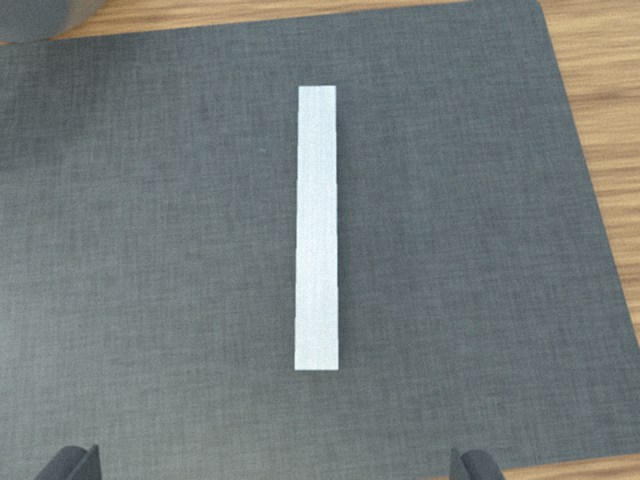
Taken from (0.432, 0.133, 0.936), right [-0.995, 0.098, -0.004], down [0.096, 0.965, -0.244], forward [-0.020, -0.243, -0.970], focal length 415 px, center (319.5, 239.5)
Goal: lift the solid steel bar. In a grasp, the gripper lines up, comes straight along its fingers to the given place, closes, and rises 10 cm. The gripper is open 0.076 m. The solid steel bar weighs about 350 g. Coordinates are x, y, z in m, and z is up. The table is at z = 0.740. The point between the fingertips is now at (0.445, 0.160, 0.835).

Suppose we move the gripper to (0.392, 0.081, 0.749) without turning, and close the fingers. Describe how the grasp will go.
A finger hits the solid steel bar on the way in.

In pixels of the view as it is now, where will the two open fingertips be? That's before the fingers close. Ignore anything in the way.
(313, 220) and (476, 221)

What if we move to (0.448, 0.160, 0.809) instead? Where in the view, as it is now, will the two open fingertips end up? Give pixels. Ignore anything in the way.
(136, 448) and (408, 451)

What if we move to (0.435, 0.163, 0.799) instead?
(194, 446) and (446, 449)
